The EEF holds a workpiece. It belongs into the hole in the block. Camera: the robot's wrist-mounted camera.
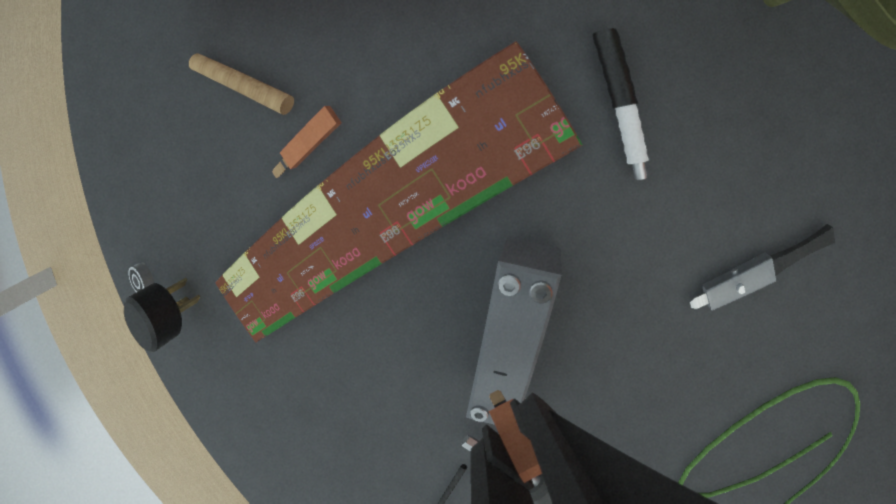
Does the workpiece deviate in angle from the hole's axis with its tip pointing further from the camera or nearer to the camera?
further
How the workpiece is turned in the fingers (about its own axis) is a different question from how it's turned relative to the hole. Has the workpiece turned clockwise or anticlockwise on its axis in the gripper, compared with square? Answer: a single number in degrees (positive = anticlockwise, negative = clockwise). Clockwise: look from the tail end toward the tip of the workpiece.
-19.6
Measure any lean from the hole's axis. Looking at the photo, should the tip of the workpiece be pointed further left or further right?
It should be pointed further right.
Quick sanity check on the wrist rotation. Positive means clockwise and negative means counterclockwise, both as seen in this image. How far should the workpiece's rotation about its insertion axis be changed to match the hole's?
33.6°
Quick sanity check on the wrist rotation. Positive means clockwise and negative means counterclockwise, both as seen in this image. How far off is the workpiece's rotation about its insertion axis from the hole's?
-33.6°
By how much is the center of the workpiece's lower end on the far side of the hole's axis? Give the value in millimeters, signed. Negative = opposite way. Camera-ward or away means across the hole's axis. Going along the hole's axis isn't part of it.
3.1
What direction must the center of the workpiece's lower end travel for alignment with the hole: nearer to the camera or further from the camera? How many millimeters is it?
3.1 mm nearer
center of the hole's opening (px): x=500, y=373
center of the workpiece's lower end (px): x=494, y=392
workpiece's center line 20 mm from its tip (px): x=514, y=430
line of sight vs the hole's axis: 38.6°
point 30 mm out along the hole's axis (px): x=482, y=442
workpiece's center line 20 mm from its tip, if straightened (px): x=481, y=439
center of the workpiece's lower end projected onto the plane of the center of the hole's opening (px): x=497, y=380
